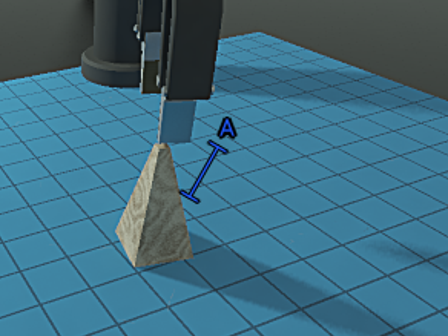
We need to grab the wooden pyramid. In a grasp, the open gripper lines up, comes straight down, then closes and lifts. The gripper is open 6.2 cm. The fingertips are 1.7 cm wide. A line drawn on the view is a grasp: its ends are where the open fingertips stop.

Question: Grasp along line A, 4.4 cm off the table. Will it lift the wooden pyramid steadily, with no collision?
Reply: No
